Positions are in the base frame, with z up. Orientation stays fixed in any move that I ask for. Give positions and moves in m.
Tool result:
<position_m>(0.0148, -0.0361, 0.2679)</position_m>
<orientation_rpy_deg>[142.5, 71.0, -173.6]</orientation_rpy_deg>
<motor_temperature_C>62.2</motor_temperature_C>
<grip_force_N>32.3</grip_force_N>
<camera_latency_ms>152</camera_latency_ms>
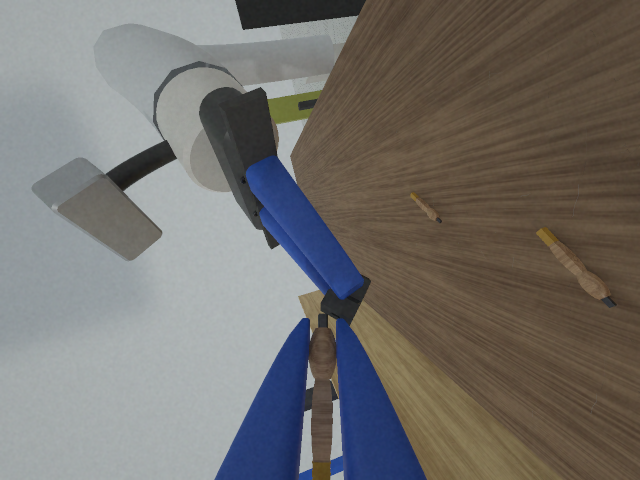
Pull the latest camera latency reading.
152 ms
